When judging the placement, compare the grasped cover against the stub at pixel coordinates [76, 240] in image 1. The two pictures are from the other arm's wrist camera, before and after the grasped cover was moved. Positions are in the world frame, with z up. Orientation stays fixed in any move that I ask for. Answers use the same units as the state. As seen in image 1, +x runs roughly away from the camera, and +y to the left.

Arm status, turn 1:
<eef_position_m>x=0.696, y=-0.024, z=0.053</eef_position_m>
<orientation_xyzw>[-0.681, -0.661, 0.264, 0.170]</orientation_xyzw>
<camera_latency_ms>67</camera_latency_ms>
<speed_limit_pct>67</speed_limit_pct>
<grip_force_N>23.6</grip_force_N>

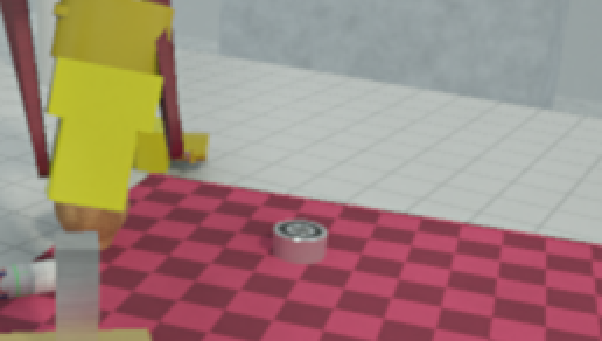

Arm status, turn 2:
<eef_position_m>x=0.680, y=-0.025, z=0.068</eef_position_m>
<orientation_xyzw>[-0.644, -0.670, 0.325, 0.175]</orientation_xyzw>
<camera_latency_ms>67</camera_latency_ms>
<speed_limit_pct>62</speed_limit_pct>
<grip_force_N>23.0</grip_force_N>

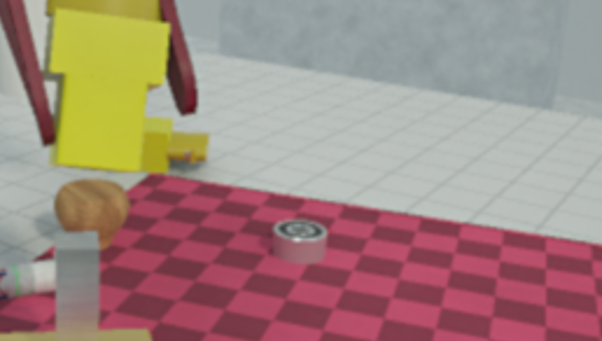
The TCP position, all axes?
x=0.680, y=-0.025, z=0.068

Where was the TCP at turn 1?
x=0.696, y=-0.024, z=0.053
